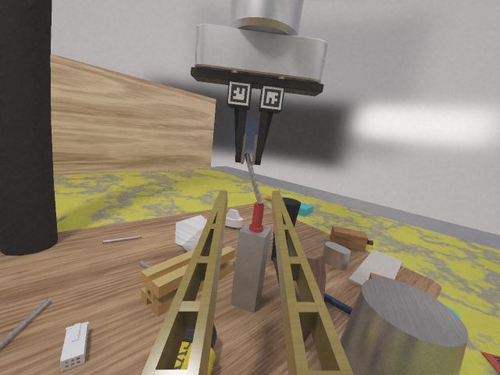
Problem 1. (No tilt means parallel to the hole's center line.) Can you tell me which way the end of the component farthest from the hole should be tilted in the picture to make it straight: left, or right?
Right
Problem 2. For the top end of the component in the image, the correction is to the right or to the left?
right
